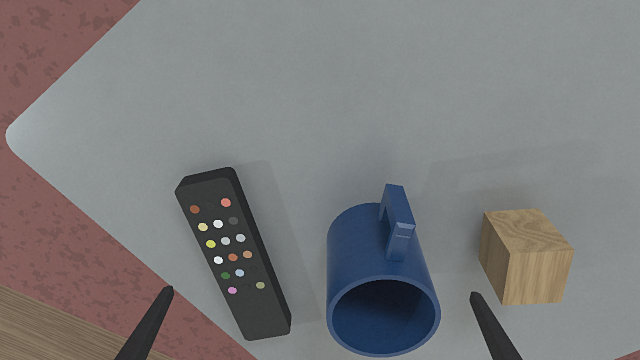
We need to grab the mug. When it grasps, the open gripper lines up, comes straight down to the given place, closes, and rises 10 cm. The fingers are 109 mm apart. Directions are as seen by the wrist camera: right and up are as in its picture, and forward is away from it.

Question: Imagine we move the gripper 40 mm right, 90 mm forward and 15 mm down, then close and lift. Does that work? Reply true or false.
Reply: false

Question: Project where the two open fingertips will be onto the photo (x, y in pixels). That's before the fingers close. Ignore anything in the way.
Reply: (295, 273) and (481, 277)

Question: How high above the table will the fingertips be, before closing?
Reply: 81 mm
